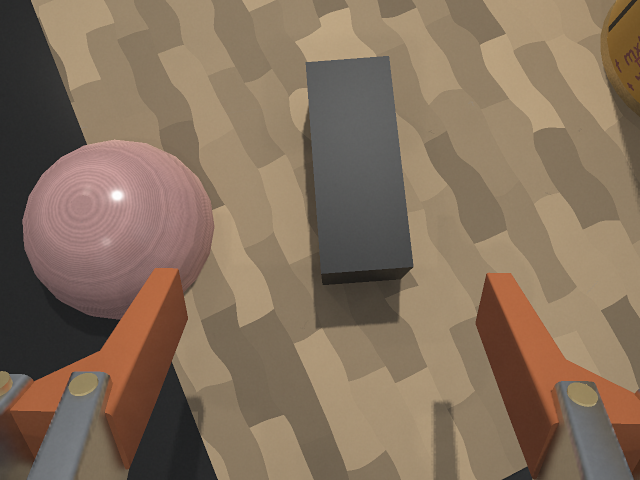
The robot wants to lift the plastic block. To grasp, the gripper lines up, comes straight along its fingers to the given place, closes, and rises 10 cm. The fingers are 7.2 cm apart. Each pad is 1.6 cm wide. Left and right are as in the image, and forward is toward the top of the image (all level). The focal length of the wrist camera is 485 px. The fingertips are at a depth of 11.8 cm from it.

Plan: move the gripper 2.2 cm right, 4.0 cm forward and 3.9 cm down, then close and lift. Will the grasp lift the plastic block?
Yes

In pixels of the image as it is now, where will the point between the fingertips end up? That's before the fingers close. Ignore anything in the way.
(396, 189)

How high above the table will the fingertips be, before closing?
1.3 cm

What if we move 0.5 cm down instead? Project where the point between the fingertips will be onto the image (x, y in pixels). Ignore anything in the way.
(330, 299)

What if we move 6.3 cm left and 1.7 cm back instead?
(66, 370)

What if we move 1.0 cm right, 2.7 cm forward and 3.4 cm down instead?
(361, 223)

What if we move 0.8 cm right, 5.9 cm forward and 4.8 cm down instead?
(352, 148)
